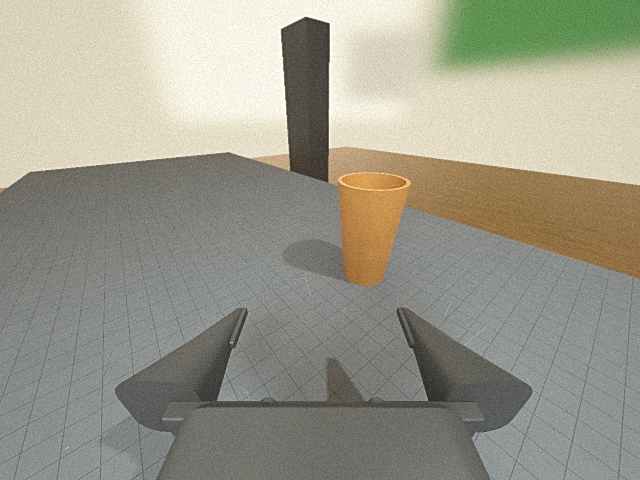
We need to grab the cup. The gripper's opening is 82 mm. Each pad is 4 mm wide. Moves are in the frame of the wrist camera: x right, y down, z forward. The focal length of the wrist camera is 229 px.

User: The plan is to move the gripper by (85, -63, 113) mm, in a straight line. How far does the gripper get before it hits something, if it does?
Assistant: About 123 mm

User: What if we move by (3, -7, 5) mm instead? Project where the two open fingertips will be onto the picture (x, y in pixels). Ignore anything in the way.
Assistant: (256, 294) and (399, 294)

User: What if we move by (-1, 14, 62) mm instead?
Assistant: (270, 303) and (370, 303)

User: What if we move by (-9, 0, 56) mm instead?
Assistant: (257, 288) and (361, 288)

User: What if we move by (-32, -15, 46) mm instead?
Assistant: (224, 271) and (333, 270)

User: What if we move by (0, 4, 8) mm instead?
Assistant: (251, 312) and (392, 311)

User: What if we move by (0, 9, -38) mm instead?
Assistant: (217, 361) and (429, 361)

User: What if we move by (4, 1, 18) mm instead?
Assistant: (262, 303) and (393, 303)

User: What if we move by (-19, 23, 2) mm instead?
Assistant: (214, 350) and (360, 350)
